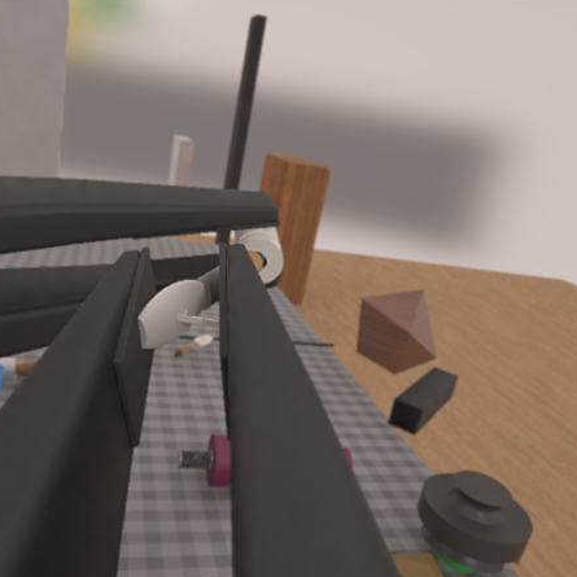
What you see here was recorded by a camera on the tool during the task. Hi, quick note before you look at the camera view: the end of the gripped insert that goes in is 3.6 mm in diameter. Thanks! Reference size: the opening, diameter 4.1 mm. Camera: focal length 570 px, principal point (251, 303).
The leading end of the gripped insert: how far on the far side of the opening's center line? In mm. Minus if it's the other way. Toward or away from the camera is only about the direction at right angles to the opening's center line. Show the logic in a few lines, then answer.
Tip at (259, 257), opening at (259, 262)
Gap along the axis ≈ 5.9 mm
Pushed straight in, it lands at (258, 249)
Its miss has a component of 13.1 px towards the camera
Scale that way ≈ 3.6 px/mm
Offset = 13.1 / 3.6 = 3.6 mm
Final answer: -3.6

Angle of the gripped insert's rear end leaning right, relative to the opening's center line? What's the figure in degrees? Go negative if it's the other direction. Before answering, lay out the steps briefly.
Tip at (259, 257)
30 mm back along its center line: (196, 297)
If it were straight, that would be at (268, 311)
The difference has a component of 69.8 px left
At about 4.9 px/mm, that's 69.8 / 4.9 = 14.2 mm
Its rear end leans asin(14.2 / 30) = 28° that way, so its tip points right
Final answer: -28

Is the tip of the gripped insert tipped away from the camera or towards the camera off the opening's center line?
Away

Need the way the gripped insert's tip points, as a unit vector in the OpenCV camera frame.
[0.45, -0.34, 0.83]

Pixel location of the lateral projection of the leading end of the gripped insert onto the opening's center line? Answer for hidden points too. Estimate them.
(260, 270)

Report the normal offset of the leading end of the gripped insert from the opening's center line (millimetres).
3.6 mm
